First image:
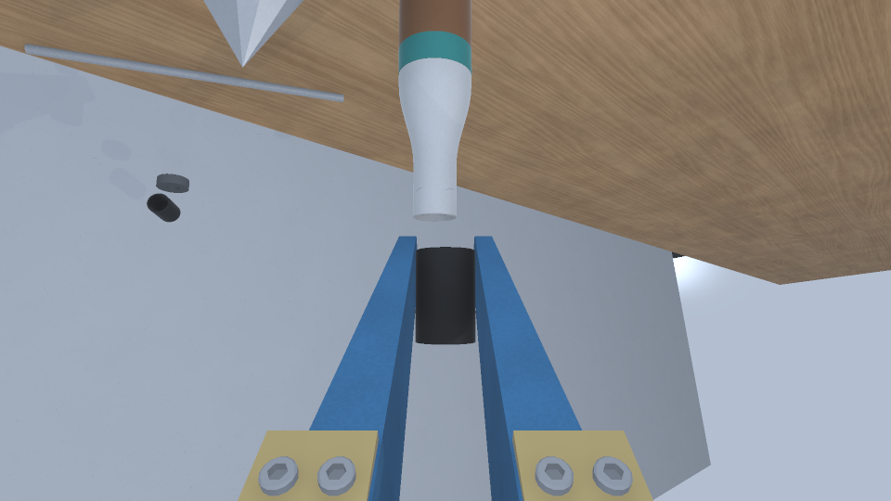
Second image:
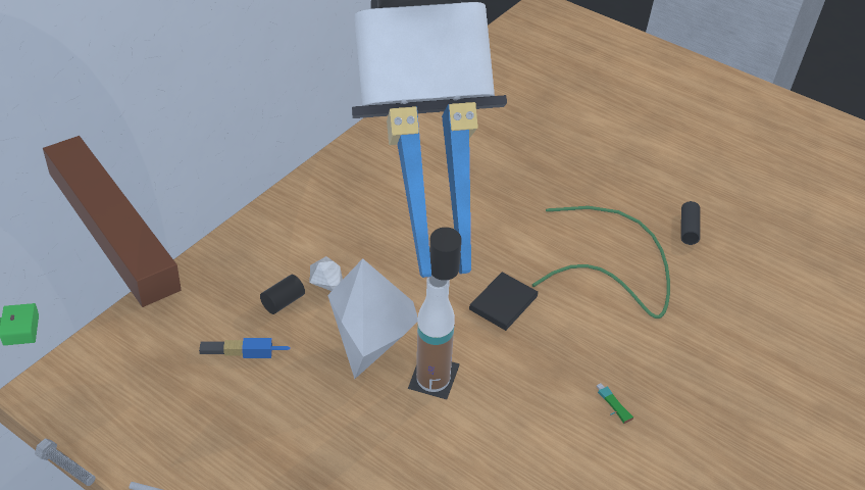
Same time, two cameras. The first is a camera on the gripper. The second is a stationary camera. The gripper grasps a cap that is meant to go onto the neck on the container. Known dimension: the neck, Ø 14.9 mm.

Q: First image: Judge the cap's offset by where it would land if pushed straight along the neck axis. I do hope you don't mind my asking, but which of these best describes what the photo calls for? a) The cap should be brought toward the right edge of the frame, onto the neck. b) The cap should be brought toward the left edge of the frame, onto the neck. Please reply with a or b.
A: b
